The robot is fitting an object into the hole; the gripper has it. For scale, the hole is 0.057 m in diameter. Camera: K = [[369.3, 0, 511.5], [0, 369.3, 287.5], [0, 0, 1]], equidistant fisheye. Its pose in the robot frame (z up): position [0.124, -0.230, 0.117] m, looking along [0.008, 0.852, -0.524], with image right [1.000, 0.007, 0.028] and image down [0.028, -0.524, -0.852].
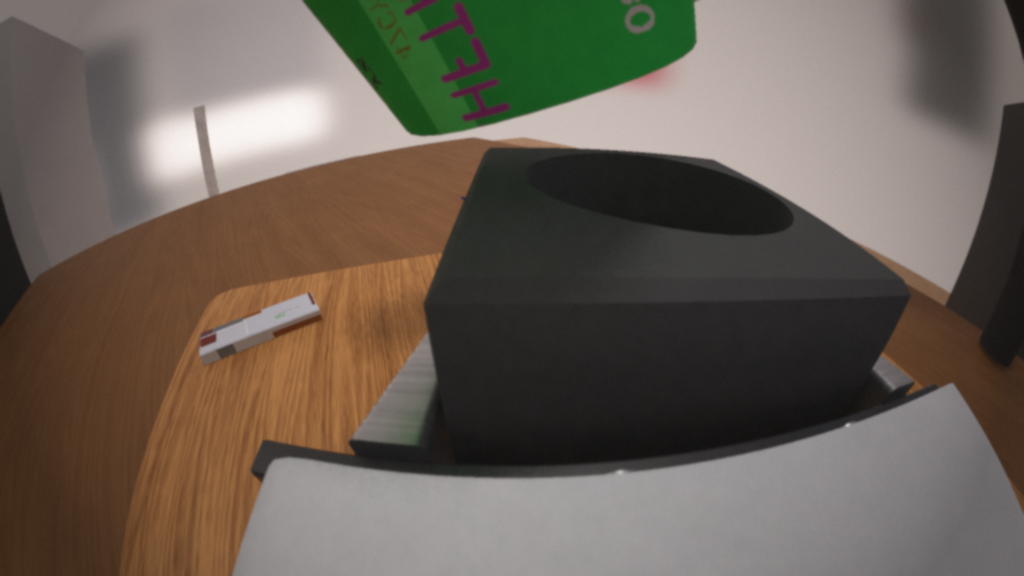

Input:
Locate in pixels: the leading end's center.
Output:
(543, 63)

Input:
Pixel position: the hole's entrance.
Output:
(661, 180)

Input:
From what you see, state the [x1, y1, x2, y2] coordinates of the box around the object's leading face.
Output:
[406, 24, 695, 136]

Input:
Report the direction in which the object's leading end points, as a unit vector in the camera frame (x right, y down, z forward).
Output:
[0.36, 0.66, 0.66]

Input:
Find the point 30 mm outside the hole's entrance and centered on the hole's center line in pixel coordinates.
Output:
(672, 36)

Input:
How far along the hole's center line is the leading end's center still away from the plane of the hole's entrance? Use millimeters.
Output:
22.0 mm

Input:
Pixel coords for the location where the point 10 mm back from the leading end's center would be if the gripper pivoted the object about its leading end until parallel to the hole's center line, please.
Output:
(543, 11)

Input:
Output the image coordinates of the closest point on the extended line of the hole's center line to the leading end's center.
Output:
(670, 75)

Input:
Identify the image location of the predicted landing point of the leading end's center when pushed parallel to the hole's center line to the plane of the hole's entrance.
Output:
(542, 177)

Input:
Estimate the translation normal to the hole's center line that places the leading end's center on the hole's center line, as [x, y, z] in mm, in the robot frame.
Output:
[24.9, 1.6, 0.9]

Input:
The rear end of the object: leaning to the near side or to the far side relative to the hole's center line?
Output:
Near side

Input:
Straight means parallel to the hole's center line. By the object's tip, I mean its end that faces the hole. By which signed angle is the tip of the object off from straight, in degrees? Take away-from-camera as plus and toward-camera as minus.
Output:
+19°

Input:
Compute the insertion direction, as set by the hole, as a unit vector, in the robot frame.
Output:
[0.04, -0.01, -1.00]

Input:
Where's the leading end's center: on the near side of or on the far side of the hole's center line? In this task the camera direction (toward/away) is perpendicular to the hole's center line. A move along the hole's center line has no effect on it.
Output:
Near side

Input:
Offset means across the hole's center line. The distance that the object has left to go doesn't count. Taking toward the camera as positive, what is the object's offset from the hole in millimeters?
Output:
7.6 mm

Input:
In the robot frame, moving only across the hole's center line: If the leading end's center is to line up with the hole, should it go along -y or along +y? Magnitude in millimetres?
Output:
+y, 1.6 mm

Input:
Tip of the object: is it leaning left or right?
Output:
Right.

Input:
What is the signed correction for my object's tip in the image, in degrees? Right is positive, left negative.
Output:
-16°

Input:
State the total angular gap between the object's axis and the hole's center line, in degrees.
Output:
25°
